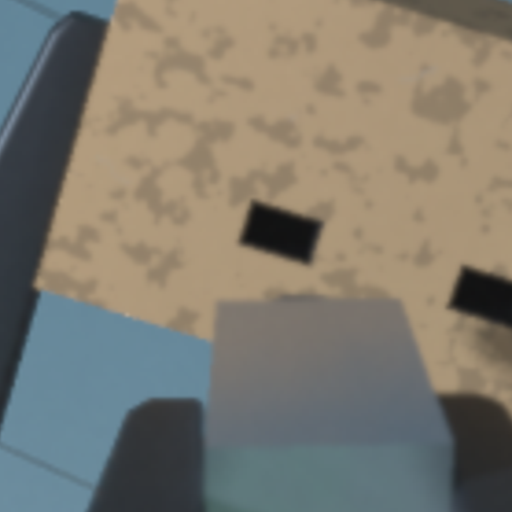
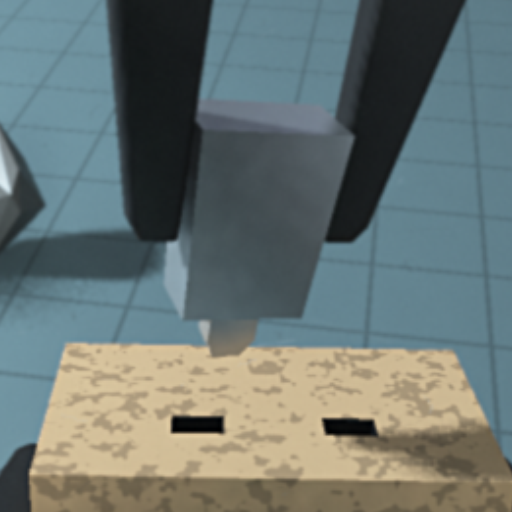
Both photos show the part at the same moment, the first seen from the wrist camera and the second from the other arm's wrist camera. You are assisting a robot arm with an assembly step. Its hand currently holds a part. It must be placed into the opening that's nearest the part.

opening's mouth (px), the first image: (281, 232)
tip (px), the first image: (302, 305)
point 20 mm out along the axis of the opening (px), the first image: (267, 326)
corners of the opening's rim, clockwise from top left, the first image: (253, 201), (322, 223), (308, 264), (239, 242)
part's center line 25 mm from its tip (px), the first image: (325, 486)
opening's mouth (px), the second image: (197, 424)
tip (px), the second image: (223, 352)
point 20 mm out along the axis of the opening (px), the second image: (200, 265)
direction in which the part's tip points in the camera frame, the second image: [-0.15, 0.86, 0.48]
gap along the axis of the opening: 10 mm
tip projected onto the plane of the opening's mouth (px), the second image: (220, 431)
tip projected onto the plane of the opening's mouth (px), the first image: (307, 259)
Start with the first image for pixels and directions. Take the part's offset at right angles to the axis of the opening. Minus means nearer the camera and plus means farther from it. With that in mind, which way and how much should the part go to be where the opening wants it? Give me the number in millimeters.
-2 mm
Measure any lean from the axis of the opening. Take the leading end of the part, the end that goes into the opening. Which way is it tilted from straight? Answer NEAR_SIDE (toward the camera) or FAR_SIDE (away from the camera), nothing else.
NEAR_SIDE
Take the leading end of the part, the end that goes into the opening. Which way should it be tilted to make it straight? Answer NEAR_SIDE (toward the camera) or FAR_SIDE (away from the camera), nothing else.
FAR_SIDE
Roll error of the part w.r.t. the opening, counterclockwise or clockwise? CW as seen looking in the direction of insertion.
counterclockwise
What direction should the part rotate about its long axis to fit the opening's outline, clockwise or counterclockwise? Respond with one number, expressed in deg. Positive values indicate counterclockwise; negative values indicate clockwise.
-17
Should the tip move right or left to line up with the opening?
left
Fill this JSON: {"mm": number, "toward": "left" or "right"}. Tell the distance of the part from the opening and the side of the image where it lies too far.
{"mm": 2, "toward": "right"}
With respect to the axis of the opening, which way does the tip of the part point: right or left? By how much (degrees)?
left, 6°
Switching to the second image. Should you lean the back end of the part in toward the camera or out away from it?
away
